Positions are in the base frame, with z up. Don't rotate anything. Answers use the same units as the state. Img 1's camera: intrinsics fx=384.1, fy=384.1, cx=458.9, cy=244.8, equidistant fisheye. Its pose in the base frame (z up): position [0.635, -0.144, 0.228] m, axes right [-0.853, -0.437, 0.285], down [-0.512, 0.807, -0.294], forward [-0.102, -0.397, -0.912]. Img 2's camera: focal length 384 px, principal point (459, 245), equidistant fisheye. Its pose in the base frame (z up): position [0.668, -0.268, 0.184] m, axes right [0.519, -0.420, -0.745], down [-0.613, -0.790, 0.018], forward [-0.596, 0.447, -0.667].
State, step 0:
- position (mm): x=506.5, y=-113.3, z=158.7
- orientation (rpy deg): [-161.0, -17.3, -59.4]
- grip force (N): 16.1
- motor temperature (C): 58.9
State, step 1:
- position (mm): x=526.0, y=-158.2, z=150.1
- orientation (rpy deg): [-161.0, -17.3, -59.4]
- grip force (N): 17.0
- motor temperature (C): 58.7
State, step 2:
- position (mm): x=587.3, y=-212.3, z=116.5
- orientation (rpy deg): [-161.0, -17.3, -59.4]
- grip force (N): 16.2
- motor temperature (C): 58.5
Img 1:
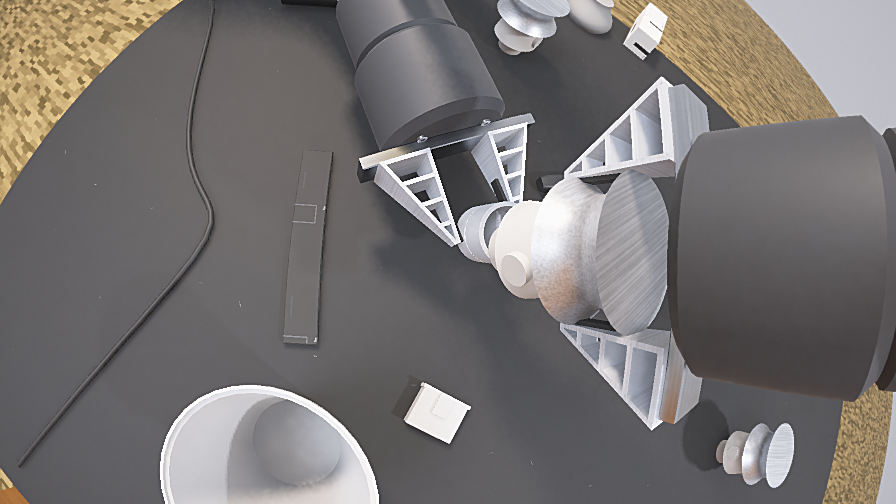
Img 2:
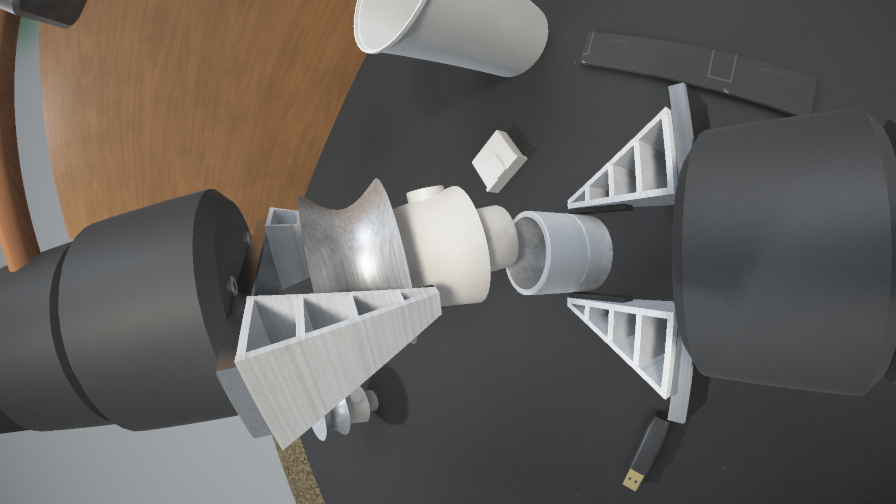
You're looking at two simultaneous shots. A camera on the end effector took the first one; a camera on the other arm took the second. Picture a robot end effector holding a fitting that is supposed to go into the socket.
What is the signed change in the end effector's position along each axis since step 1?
x=61.3, y=-54.1, z=-33.6
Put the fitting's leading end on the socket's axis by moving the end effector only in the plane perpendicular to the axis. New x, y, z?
x=587.6, y=-219.7, z=118.3
